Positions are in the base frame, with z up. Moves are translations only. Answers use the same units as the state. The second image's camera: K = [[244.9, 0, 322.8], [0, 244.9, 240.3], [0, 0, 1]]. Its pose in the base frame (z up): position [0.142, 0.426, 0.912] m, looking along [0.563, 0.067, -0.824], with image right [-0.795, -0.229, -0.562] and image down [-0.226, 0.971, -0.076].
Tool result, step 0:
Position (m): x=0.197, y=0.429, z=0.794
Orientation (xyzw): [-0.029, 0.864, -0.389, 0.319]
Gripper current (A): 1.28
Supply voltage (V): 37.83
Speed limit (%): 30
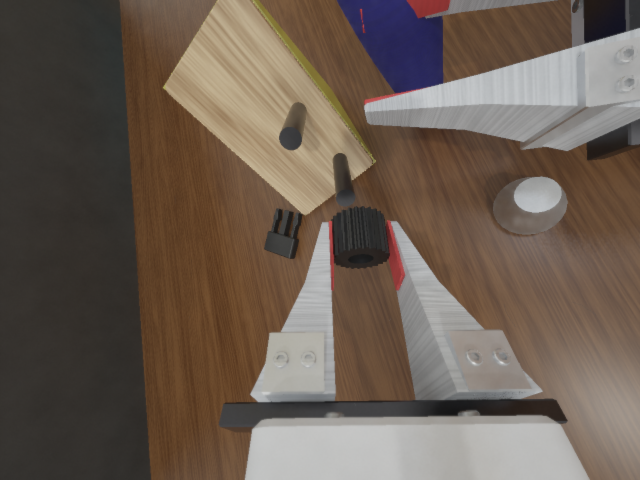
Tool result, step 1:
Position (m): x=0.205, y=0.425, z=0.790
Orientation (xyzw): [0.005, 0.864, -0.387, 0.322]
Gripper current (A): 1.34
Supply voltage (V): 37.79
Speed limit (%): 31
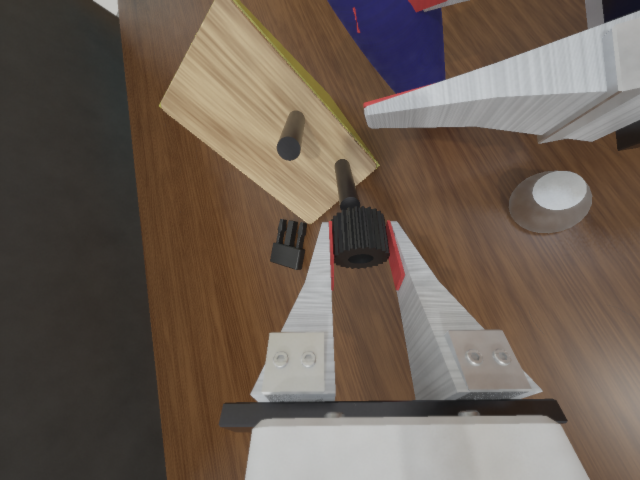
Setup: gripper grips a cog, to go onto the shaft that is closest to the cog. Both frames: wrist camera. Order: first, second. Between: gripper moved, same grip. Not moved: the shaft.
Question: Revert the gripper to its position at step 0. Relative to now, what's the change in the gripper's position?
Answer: x=-0.008, y=0.004, z=0.004

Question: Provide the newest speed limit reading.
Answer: 31%
